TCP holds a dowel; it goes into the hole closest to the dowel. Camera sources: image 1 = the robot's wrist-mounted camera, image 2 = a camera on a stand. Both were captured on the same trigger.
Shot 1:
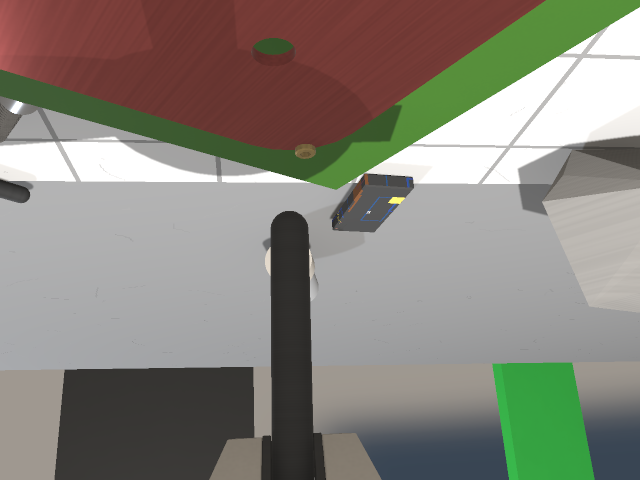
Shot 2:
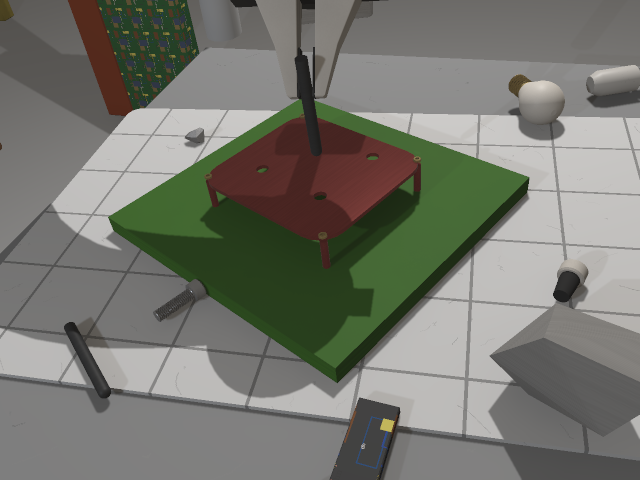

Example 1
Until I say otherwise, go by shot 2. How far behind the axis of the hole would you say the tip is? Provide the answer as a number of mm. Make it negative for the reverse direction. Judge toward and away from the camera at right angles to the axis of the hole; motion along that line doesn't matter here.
-3.3
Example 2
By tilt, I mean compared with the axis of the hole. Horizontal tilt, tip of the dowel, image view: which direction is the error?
Right
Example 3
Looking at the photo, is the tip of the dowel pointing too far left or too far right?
It's pointing too far right.
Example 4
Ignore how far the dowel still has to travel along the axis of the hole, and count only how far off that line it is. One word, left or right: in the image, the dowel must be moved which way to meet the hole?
left
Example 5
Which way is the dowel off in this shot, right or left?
It's off to the right.
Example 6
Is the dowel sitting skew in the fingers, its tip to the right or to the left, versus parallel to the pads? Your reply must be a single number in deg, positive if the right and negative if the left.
1.3
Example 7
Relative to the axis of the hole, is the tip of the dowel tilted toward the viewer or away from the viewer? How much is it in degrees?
away, 4.6 degrees
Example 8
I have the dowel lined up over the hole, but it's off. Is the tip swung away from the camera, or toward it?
Away from the camera.
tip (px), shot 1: [289, 211]
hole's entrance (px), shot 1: [273, 52]
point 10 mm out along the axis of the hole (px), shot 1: [274, 95]
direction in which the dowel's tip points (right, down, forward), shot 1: [-0.03, -0.96, 0.27]
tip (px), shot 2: [317, 154]
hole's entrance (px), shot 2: [320, 195]
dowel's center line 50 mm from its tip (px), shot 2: [305, 83]
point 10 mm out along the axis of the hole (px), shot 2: [318, 183]
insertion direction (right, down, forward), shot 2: [0.10, 0.75, 0.65]
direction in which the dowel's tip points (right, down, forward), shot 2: [0.13, 0.69, 0.71]
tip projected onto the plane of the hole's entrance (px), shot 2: [322, 198]
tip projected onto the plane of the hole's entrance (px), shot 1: [283, 61]
